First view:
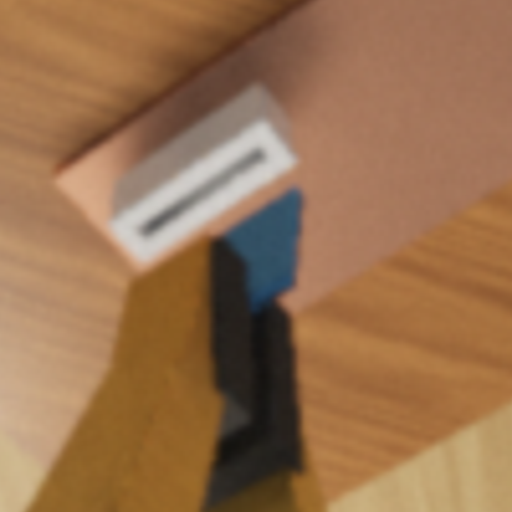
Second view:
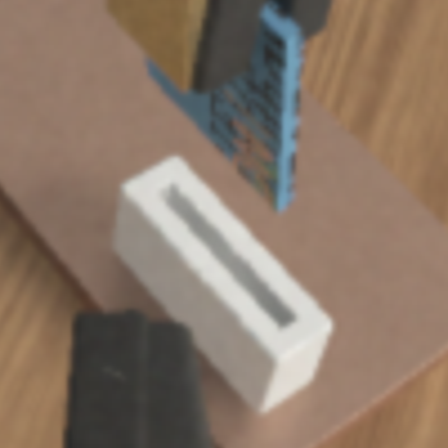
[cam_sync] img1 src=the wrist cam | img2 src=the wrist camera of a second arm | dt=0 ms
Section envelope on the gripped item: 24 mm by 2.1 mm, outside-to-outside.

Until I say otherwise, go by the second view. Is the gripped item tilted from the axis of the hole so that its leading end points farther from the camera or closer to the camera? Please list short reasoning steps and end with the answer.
Leading end at (217, 137)
10 mm back along its center line: (216, 88)
If it were straight, that would be at (229, 80)
The difference has a component of 9.8 px closer to the camera
At about 6.84 px/mm, that's 9.8 / 6.84 = 1.4 mm
Its tail end leans asin(1.4 / 10) = 8° that way, so its leading end points farther from the camera
So: Farther
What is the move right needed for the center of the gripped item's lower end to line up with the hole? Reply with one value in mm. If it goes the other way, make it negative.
3.8
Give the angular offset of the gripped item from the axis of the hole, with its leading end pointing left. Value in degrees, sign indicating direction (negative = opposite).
-7
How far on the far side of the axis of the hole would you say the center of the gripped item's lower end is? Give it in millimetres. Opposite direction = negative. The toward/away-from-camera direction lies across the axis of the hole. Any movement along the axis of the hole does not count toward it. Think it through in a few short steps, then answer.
The second view: leading end at (217, 137), hole at (224, 252)
The first view: leading end at (233, 232), hole at (201, 193)
Let g be the gap along the axis, d the offset away from the second view's camera, and s the offset to the right in the second view
s ≈ -3.8 mm
In the second view it looks 12.6 mm out along the axis: 0.57 g + 0.82 d + 0.02 s = 12.6
In the first view it looks 4.5 mm across the axis (right is positive): 0.97 d - 0.24 s = 4.5
Solving: g = 16.9 mm, d = 3.7 mm
So: 3.7
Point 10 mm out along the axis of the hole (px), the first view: (202, 225)
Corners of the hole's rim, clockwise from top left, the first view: (135, 228), (259, 145), (269, 157), (145, 239)
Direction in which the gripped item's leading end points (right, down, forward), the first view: [0.09, -0.42, 0.90]
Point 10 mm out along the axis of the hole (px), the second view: (236, 204)
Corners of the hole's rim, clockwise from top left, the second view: (155, 190), (171, 181), (297, 317), (280, 328)
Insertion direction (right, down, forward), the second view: [-0.09, 0.65, 0.75]
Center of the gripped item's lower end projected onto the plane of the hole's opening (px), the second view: (200, 222)
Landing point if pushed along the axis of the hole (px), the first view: (229, 177)
